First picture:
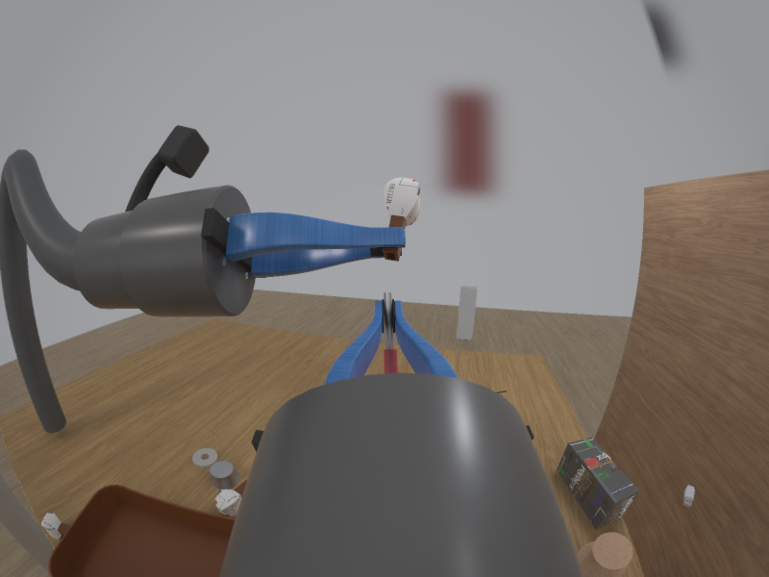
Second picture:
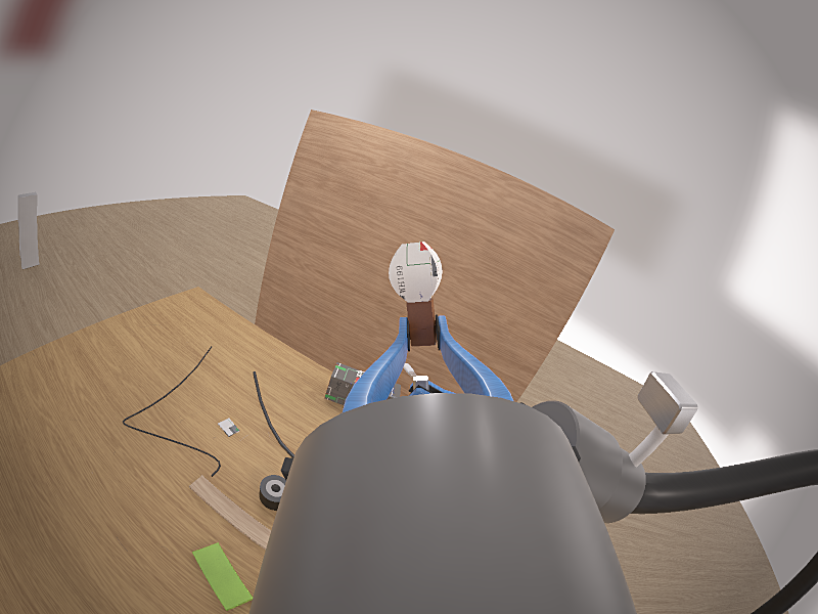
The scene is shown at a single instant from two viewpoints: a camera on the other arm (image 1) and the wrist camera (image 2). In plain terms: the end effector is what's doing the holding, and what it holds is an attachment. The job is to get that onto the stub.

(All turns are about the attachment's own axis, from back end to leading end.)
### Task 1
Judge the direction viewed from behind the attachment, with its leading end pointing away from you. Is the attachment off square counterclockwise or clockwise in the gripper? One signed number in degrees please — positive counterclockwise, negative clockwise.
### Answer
-11
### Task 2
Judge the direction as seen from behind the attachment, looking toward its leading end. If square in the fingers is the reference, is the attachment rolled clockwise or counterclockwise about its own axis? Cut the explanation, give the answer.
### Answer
Clockwise
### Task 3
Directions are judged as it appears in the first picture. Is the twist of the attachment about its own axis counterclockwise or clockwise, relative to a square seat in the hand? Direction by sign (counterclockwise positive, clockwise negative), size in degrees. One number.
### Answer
11
